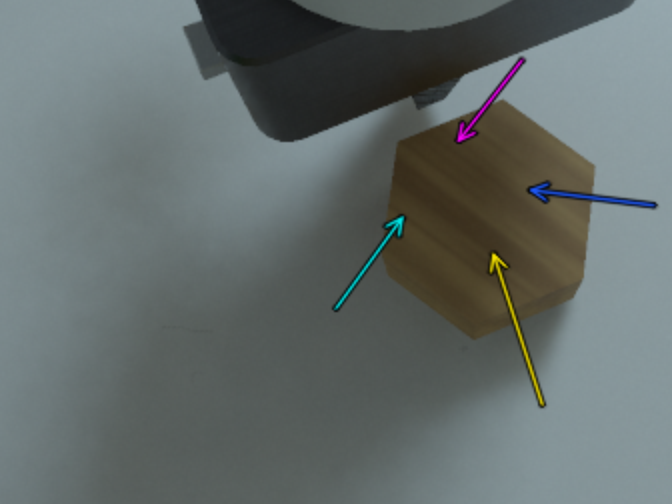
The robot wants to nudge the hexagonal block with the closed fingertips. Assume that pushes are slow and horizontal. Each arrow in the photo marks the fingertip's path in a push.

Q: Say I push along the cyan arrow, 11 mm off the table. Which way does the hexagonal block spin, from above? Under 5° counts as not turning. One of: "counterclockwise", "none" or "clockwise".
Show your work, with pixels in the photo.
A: The push goes from [335, 308] to [402, 218].
In the photo, it goes mostly up.
The center of mass is at [488, 222]. Projected to the push's height, it's at [487, 226].
The push's line passes left of the center of mass.
Pushing up, left of the center of mass, turns it clockwise.
Answer: clockwise
